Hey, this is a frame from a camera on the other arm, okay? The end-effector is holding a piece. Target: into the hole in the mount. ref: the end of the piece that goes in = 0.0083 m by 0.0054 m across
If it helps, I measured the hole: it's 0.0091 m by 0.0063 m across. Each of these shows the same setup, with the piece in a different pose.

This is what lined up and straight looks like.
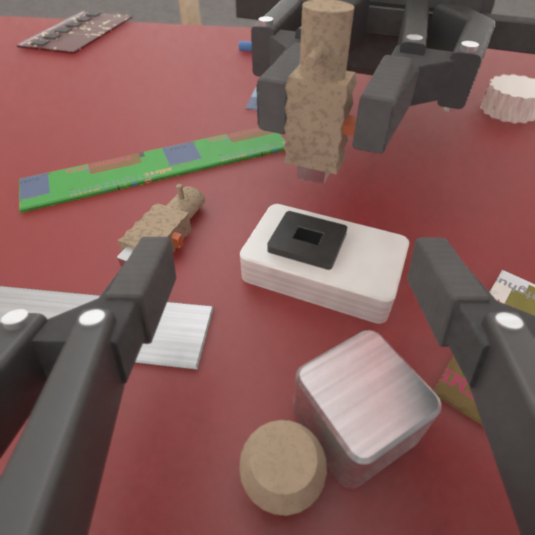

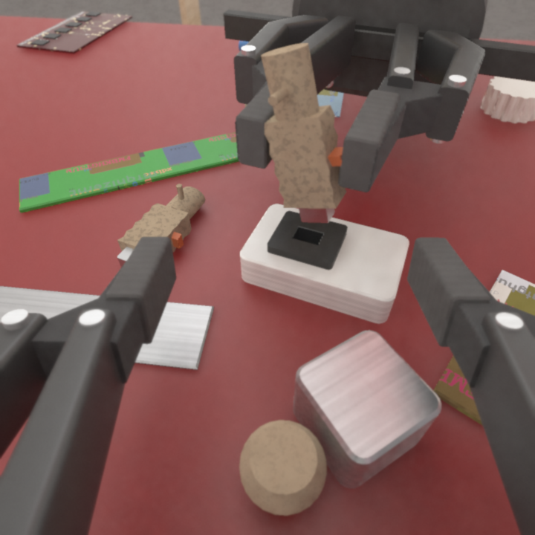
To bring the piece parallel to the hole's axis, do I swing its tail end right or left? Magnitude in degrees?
15° right
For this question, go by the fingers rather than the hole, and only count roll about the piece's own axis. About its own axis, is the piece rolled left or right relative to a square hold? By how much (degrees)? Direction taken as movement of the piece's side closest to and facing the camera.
3° left
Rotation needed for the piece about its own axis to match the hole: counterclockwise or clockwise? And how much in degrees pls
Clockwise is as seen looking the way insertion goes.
3° counterclockwise

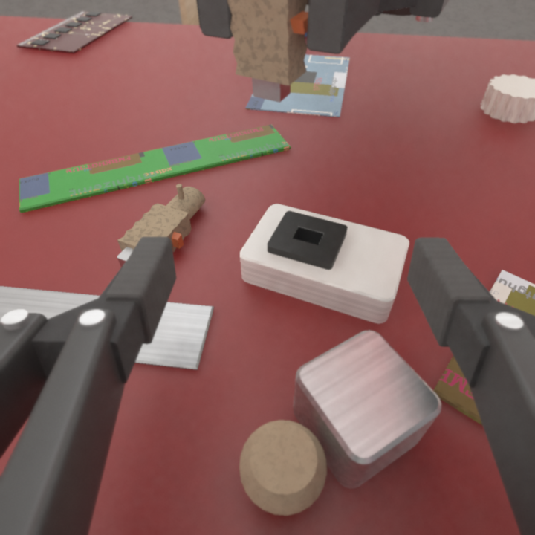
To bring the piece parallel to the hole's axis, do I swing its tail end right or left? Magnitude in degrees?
2° right
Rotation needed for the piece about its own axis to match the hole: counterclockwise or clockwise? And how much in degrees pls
9° counterclockwise

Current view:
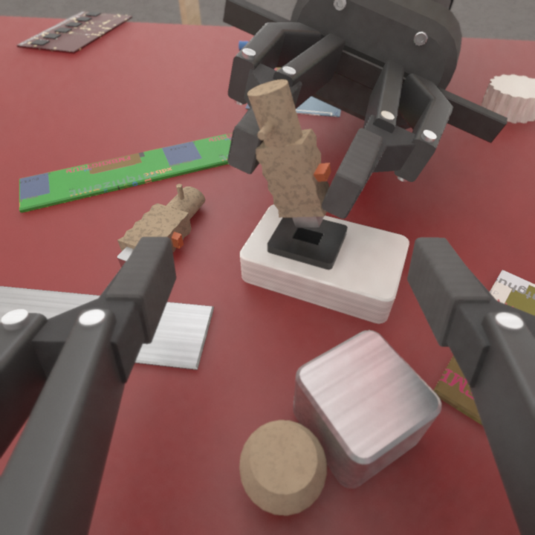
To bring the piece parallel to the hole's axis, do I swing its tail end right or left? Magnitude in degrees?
19° right
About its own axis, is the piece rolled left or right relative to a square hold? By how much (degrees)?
0°
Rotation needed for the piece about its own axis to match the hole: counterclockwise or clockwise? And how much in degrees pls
0°

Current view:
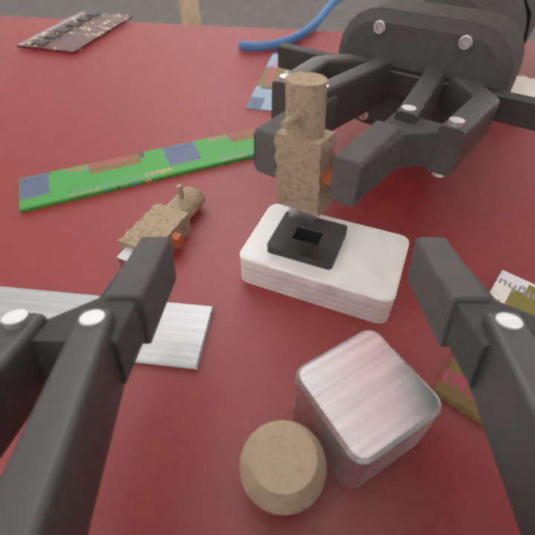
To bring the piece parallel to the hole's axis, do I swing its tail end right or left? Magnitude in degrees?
3° right
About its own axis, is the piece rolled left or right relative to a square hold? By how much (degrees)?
0°
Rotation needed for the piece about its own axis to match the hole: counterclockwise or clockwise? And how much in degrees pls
12° counterclockwise

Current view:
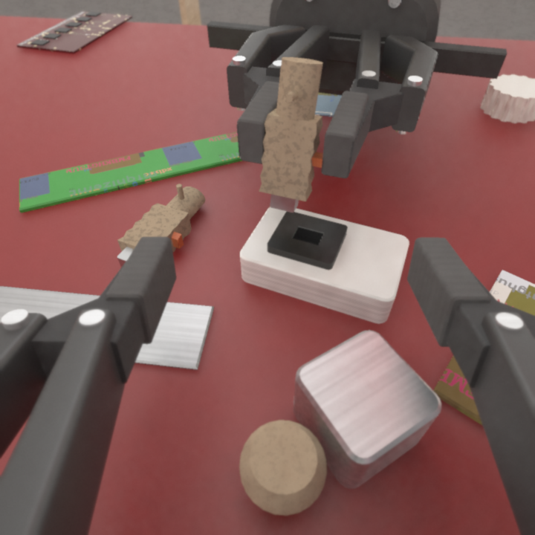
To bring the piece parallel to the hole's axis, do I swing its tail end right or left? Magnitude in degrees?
5° left
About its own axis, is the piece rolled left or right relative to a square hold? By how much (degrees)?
0°
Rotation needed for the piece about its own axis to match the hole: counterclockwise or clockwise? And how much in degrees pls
5° clockwise

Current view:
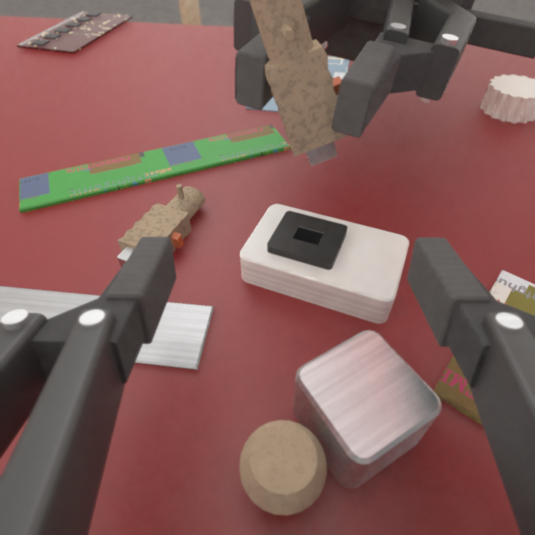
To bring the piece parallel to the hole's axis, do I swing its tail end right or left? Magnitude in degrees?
20° right
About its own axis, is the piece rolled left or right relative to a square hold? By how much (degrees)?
30° right
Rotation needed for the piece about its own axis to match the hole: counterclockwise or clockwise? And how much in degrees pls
30° clockwise

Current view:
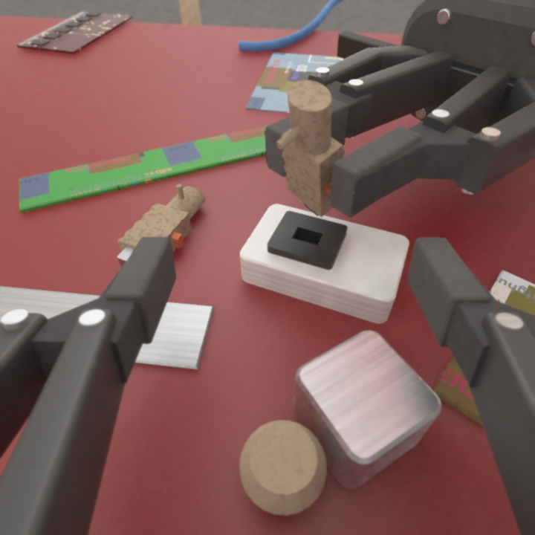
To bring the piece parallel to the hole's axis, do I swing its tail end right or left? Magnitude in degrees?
5° right
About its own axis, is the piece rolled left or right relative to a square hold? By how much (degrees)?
2° left
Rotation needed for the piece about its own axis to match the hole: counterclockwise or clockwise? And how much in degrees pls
27° counterclockwise
